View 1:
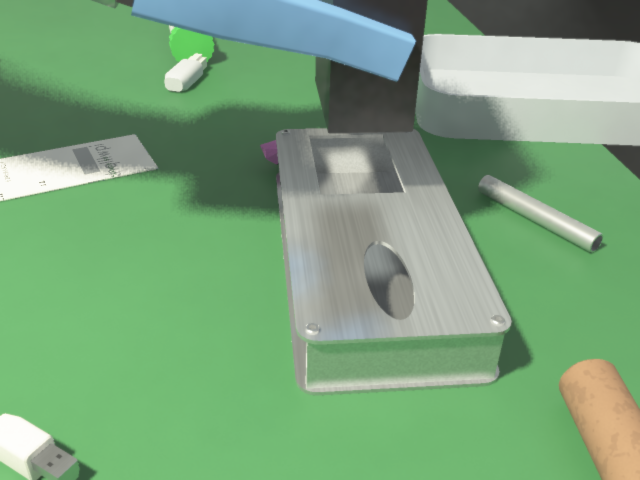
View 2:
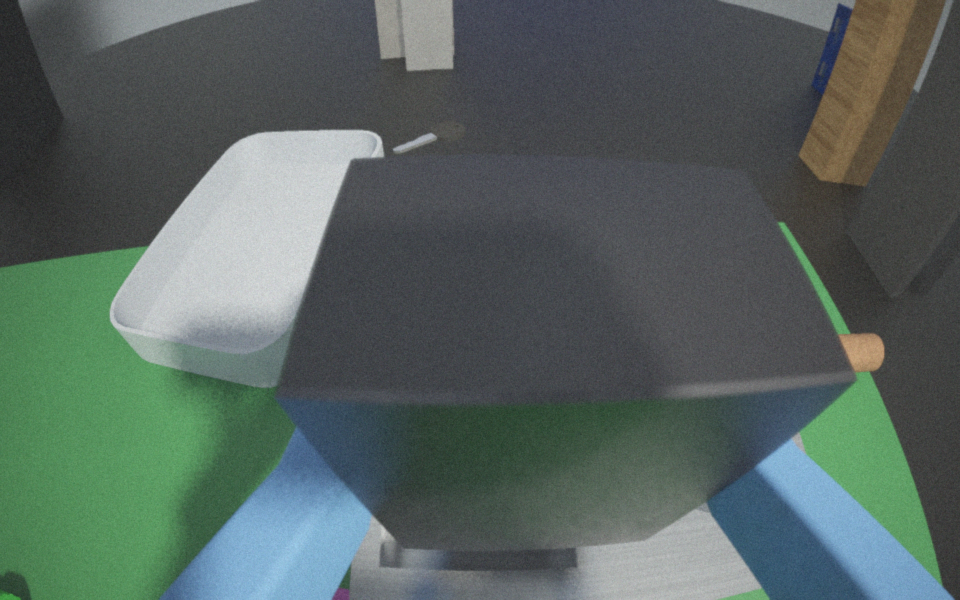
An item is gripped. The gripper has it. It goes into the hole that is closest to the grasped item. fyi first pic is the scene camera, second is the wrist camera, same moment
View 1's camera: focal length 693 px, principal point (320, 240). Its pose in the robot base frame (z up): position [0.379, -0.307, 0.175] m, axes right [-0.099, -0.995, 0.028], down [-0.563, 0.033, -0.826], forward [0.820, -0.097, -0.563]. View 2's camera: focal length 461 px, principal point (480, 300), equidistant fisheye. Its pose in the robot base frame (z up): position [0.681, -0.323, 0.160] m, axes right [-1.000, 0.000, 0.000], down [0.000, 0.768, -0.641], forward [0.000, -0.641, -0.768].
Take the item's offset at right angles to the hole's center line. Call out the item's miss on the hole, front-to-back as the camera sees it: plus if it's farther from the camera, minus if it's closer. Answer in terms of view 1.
-12 mm

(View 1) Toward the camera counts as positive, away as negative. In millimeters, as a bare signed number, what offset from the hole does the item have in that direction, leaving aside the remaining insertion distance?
12

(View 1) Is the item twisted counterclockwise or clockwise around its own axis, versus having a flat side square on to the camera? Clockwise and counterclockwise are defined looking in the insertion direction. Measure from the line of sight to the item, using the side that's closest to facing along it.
counterclockwise

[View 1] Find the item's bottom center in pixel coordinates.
(360, 105)

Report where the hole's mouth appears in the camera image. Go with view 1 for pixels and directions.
(354, 162)

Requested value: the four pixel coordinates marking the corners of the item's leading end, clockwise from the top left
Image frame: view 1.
(316, 82), (387, 82), (410, 132), (329, 133)

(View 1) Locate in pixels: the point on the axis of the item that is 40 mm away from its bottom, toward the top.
(366, 17)

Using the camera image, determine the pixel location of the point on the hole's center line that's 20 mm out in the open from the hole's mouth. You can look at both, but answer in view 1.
(356, 125)

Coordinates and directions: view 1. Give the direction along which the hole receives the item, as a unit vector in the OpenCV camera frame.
[-0.03, 0.83, 0.56]

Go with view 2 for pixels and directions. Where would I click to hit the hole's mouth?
(478, 510)

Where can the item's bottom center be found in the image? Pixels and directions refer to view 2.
(524, 480)

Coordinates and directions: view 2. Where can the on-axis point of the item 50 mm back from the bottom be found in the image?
(550, 384)

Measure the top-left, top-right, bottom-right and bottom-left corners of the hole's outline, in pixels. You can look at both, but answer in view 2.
(388, 452), (568, 452), (577, 567), (378, 566)

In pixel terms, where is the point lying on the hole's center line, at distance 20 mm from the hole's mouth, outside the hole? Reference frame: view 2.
(477, 494)

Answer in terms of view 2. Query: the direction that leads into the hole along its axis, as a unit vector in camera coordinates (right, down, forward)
[0.00, 0.64, 0.77]

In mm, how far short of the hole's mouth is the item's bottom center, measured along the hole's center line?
35 mm

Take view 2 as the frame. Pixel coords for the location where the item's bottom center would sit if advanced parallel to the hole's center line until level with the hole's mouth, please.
(514, 512)

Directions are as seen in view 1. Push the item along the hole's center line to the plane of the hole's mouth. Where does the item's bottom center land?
(356, 173)
